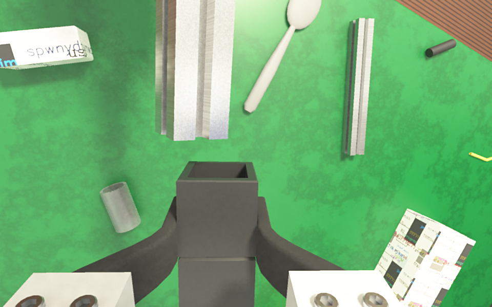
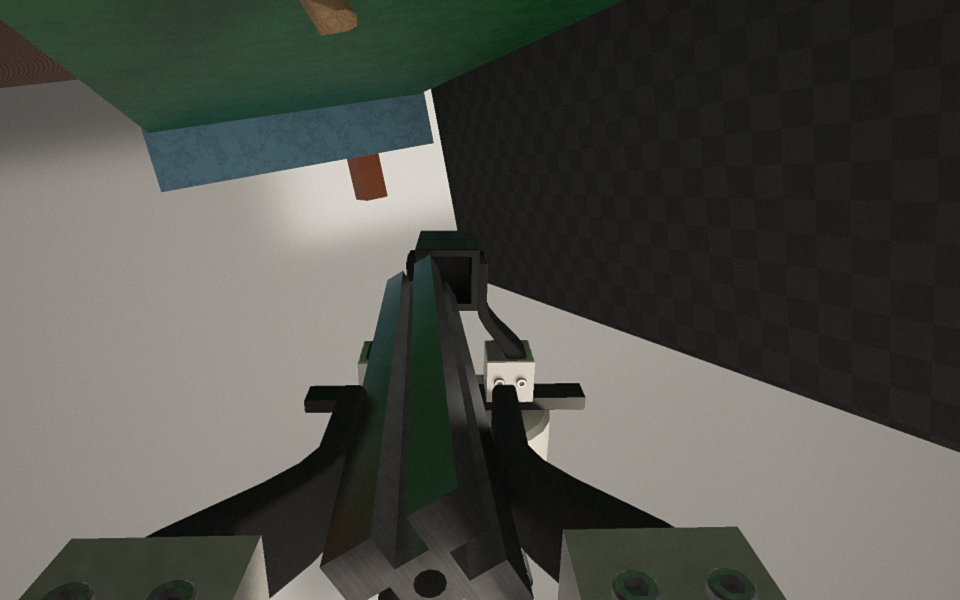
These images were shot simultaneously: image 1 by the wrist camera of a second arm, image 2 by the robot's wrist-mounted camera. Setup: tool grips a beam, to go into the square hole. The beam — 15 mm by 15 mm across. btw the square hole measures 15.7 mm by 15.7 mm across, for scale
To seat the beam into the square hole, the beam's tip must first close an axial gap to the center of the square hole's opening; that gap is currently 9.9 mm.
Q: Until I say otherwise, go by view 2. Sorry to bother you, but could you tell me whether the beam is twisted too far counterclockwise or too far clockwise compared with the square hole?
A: Counterclockwise
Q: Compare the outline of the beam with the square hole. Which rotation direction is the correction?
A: Clockwise
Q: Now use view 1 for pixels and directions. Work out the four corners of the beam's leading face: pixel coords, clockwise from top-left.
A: (155, 131), (203, 130), (227, 138), (173, 140)
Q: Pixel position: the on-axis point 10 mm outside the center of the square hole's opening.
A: (219, 135)
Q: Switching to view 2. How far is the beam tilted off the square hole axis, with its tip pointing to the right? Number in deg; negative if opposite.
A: -3
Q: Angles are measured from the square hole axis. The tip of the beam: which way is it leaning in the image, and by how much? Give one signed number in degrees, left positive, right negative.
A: 3°
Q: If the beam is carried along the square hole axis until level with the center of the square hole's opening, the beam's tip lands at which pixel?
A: (422, 280)
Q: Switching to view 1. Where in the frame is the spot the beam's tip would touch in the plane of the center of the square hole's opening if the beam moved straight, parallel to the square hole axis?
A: (190, 169)
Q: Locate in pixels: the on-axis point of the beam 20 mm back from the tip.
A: (192, 59)
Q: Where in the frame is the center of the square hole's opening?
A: (219, 169)
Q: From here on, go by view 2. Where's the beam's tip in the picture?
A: (421, 287)
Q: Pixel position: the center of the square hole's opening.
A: (447, 280)
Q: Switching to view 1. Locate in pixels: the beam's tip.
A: (190, 135)
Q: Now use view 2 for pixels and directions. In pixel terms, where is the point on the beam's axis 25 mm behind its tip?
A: (422, 309)
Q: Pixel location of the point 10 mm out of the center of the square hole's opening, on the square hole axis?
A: (447, 287)
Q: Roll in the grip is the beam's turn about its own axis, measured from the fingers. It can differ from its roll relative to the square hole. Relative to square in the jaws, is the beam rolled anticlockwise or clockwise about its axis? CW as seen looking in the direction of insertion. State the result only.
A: anticlockwise
